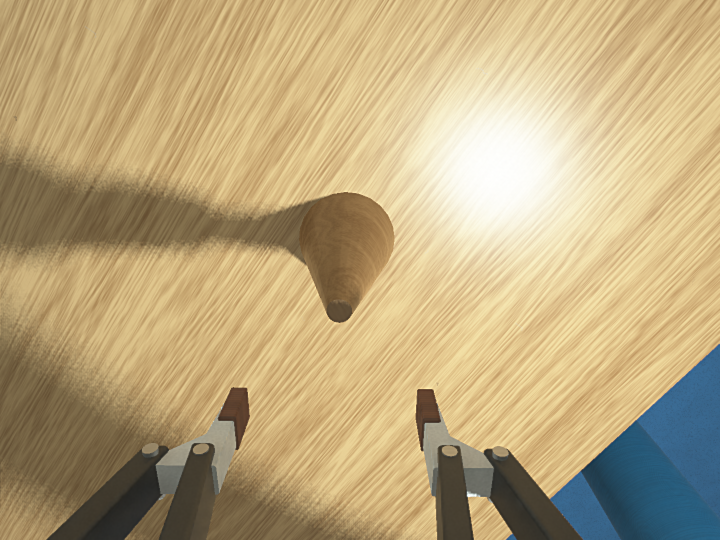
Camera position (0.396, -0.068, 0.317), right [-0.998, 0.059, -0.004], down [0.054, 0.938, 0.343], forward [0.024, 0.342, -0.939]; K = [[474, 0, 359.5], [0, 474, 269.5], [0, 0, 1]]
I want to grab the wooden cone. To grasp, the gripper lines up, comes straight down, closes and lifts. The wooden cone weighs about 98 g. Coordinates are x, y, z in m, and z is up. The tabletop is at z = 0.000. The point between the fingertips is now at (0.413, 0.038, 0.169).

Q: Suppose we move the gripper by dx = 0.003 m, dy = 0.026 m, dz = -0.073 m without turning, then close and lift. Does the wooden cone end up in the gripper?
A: No
